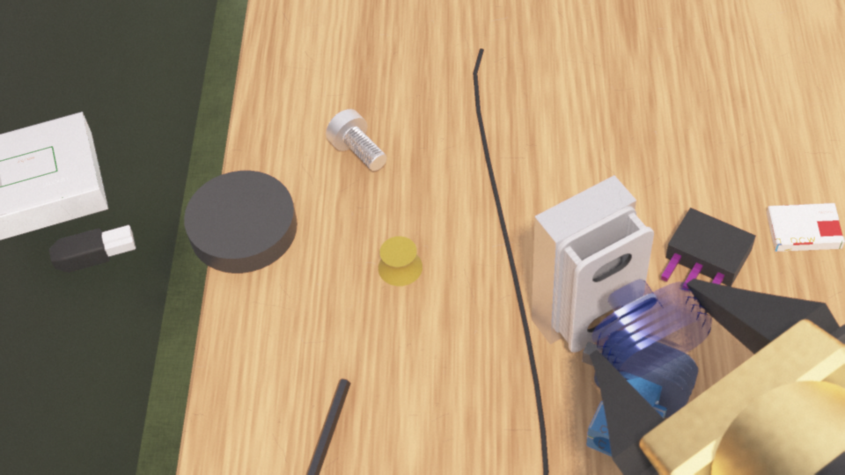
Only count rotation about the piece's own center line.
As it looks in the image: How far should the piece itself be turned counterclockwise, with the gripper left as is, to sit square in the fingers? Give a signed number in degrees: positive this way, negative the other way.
7

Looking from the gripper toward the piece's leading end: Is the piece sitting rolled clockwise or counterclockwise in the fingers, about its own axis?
Clockwise

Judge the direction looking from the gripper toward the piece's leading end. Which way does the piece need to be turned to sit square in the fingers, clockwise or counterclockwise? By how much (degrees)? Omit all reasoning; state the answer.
Counterclockwise, 7°
